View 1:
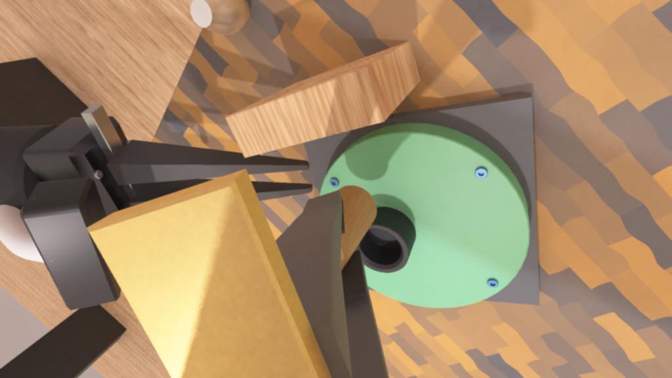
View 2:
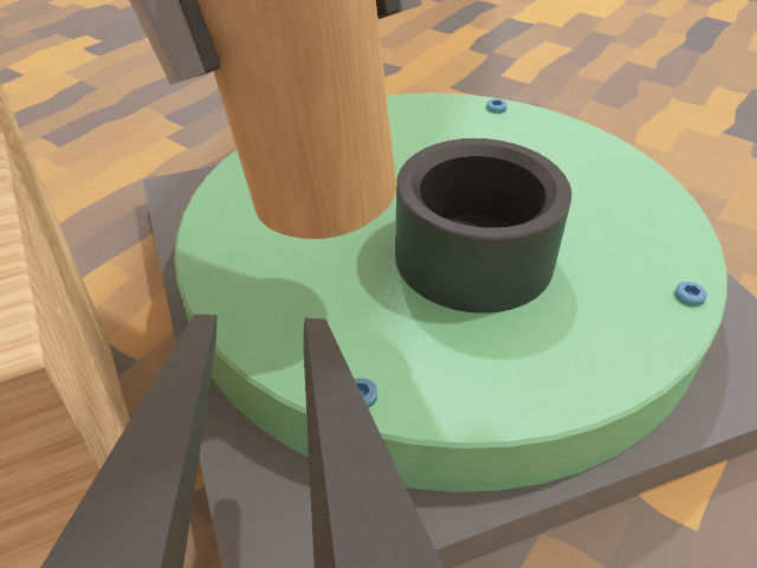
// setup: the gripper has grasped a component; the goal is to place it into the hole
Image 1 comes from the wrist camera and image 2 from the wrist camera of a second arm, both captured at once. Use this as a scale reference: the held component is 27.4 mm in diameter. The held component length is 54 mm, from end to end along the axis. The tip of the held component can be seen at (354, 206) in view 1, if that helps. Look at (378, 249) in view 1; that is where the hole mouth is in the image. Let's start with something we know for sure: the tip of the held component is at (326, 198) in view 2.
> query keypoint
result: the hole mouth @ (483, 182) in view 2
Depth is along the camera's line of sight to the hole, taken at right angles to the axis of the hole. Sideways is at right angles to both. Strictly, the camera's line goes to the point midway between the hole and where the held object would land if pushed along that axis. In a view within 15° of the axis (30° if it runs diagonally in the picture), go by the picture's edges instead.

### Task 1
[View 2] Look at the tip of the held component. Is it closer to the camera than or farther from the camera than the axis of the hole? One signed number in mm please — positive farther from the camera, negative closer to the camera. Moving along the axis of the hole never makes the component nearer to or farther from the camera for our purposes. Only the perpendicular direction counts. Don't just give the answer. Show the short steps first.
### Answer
View 2: tip at (326, 198), hole at (483, 182)
View 1: tip at (354, 206), hole at (378, 249)
Let g be the gap along the axis, d the offset away from view 2's camera, and s the offset to the right in view 2
s ≈ -32.0 mm
In view 2 it looks -6.1 mm out along the axis: 0.83 g + 0.56 d + 0.07 s = -6.1
In view 1 it looks -23.3 mm across the axis (right is positive): 0.99 d + 0.15 s = -23.3
Solving: g = 8.0 mm, d = -18.7 mm
So: -18.7
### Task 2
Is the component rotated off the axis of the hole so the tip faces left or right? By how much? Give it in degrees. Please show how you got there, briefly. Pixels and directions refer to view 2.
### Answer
Tip at (326, 198)
30 mm back along its center line: (295, 47)
If it were straight, that would be at (316, 46)
The difference has a component of 20.6 px left
At about 6.16 px/mm, that's 20.6 / 6.16 = 3.3 mm
Its back end leans asin(3.3 / 30) = 6° that way, so its tip points right
So: 6° right
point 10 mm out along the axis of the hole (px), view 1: (374, 259)
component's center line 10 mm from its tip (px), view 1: (348, 213)
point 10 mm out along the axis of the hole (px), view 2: (488, 142)
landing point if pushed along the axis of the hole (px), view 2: (328, 231)
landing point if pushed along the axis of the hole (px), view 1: (359, 199)
